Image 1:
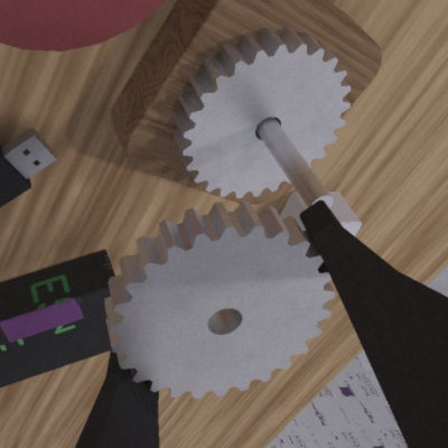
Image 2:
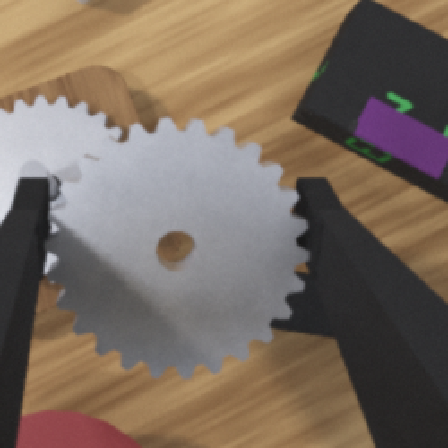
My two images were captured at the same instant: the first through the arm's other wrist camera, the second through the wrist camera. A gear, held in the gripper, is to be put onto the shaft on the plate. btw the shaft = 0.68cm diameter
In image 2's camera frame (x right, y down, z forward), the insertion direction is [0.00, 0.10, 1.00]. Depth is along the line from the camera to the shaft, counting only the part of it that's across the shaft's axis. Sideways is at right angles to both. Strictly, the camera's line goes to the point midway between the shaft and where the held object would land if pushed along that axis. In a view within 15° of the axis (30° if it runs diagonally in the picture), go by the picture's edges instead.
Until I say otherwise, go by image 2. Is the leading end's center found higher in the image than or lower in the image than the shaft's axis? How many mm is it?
lower, 16.8 mm
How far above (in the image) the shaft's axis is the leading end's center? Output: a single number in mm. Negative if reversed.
-16.8
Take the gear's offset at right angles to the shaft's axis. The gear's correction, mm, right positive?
-32.7 mm
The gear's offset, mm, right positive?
32.7 mm
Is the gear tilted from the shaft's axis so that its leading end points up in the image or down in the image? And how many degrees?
up, 11.5°
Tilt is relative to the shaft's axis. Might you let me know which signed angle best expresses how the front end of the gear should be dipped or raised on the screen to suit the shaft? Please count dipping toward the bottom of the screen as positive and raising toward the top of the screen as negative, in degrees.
+11.5°
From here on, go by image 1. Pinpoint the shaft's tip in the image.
[321, 205]
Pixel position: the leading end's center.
[214, 295]
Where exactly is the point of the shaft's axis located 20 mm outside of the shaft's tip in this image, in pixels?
[358, 258]
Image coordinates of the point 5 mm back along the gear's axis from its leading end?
[219, 308]
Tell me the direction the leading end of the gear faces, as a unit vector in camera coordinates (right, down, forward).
[-0.22, -0.63, 0.75]
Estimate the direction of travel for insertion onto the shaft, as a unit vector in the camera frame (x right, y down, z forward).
[-0.32, -0.73, 0.61]
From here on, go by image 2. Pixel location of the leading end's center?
[173, 242]
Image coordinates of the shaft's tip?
[32, 174]
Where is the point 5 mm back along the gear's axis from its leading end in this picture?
[175, 246]
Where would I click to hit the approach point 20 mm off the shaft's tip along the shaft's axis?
[22, 163]
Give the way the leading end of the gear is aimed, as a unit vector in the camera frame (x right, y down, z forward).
[0.01, -0.10, 0.99]
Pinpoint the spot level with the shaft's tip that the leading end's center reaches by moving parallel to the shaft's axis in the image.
[168, 244]
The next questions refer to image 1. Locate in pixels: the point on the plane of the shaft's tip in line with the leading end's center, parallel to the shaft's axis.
[192, 249]
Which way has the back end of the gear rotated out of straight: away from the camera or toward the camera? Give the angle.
Toward the camera, 11.5°
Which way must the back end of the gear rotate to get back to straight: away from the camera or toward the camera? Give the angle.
Away from the camera, 11.5°
